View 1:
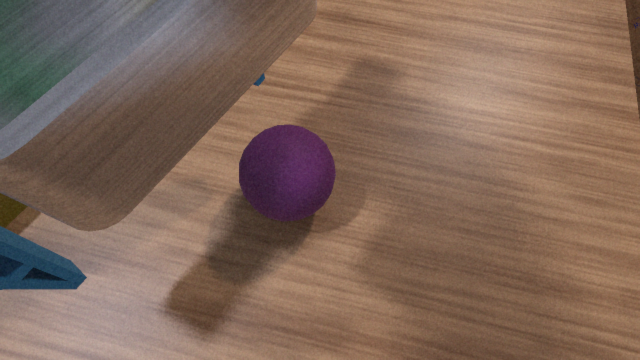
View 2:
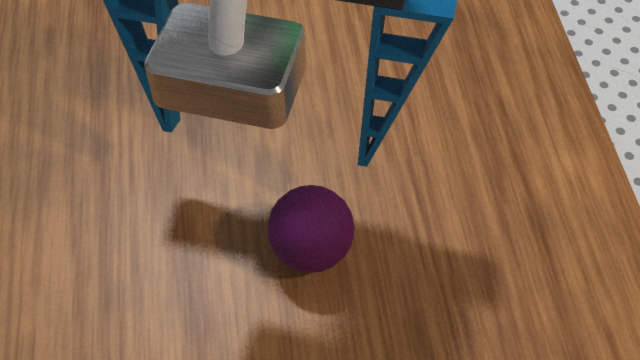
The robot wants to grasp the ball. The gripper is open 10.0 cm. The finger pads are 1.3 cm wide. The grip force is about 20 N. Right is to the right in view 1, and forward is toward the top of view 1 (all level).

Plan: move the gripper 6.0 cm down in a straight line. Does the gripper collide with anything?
Yes.
